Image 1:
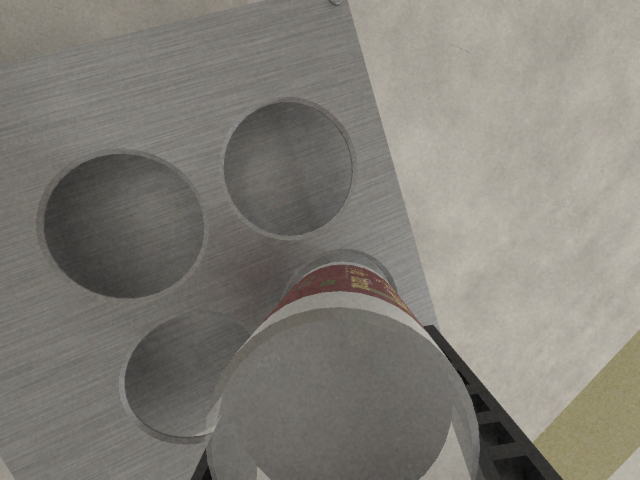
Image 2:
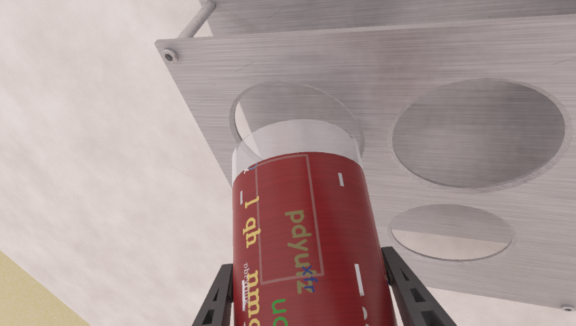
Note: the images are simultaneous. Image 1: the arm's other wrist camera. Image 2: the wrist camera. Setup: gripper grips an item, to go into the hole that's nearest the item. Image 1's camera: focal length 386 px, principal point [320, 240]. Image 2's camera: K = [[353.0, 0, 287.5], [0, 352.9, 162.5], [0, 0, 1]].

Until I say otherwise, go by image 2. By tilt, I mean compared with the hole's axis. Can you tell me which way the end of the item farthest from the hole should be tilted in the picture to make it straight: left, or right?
Left
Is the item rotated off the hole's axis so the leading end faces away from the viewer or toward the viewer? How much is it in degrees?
Toward, 5 deg
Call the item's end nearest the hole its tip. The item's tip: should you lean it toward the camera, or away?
away
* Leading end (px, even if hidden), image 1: [342, 319]
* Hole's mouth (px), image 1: [340, 312]
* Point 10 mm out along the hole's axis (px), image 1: [348, 319]
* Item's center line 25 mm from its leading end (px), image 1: [342, 334]
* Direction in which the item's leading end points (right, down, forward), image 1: [0.07, -0.03, 1.00]
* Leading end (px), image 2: [295, 154]
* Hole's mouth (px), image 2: [294, 137]
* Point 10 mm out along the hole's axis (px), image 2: [289, 153]
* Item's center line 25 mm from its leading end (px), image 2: [300, 205]
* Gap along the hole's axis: 9.8 mm
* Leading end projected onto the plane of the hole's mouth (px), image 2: [300, 139]
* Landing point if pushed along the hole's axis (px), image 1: [335, 313]
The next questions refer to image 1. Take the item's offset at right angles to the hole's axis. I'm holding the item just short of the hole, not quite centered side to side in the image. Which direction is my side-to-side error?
Leftward.
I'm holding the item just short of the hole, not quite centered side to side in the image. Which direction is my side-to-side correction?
Rightward.
